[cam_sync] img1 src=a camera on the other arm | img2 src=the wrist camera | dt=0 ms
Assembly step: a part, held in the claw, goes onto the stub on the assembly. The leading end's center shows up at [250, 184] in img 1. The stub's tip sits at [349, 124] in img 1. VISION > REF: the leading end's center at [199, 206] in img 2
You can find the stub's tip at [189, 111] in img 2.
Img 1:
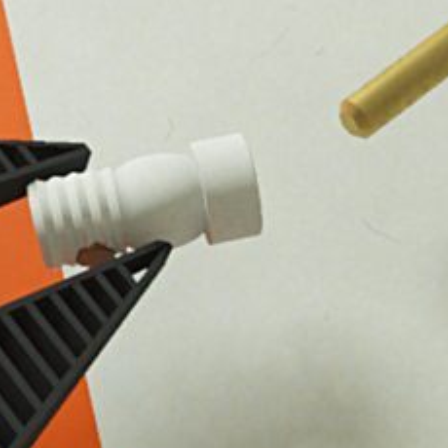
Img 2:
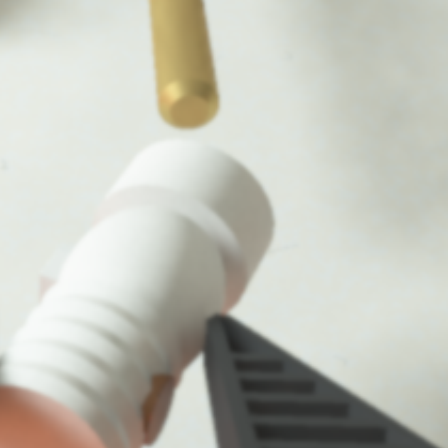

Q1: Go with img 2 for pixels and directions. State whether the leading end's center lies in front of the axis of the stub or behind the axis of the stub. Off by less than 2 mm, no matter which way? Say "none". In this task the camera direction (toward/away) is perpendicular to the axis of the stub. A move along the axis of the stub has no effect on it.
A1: in front
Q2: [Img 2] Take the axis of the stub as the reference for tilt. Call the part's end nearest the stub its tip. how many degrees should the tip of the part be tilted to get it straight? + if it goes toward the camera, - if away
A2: +5°
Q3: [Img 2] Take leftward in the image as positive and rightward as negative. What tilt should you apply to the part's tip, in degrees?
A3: 26°
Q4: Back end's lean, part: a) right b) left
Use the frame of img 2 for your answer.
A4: b
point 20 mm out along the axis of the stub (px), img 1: [278, 177]
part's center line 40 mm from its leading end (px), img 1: [55, 224]
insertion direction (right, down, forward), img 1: [0.77, -0.60, 0.24]
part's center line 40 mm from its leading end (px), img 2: [57, 422]
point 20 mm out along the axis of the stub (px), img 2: [199, 195]
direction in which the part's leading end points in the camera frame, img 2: [0.45, -0.50, 0.74]
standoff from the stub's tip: 27.0 mm
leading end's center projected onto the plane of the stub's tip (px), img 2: [185, 89]
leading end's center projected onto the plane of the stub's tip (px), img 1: [348, 111]
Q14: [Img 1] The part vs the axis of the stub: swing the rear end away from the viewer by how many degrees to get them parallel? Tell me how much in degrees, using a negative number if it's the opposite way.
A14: -9
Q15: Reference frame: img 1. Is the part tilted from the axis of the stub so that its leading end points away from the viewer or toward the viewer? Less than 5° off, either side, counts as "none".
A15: toward
